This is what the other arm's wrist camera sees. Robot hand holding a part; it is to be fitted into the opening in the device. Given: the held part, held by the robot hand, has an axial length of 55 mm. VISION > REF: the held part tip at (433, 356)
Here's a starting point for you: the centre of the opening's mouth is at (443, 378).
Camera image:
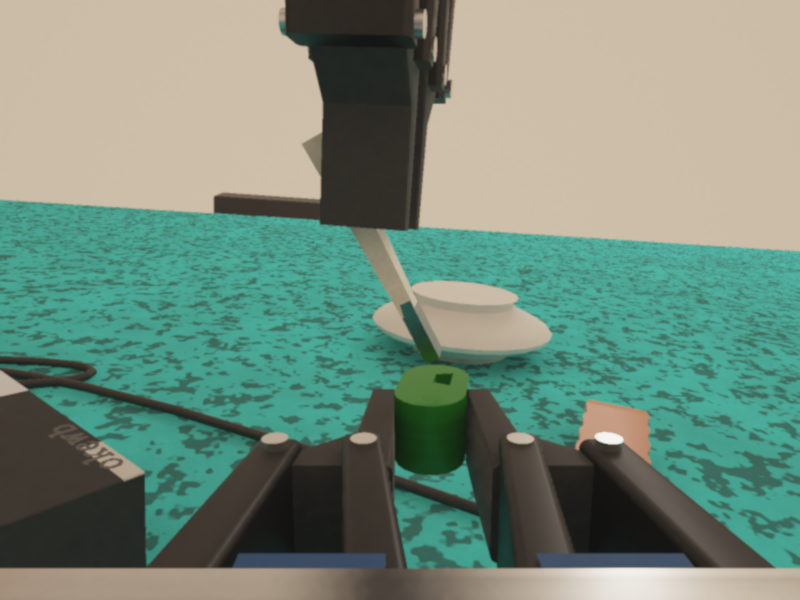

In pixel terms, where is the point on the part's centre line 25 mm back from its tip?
(384, 260)
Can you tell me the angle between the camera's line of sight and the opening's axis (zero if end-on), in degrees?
69
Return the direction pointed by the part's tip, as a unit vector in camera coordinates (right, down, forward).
[0.46, 0.88, 0.13]
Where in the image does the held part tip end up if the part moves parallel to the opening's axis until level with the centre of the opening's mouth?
(433, 381)
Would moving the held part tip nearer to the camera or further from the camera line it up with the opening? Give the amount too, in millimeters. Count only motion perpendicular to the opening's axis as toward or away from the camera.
2 mm further
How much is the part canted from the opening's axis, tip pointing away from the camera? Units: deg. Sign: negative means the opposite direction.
-3
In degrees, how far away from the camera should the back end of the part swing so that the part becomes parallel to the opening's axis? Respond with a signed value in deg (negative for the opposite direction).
-3
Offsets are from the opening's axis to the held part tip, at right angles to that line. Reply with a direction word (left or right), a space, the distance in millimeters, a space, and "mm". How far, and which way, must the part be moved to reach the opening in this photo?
right 2 mm
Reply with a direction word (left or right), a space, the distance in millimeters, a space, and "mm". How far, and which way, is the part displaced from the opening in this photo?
left 2 mm
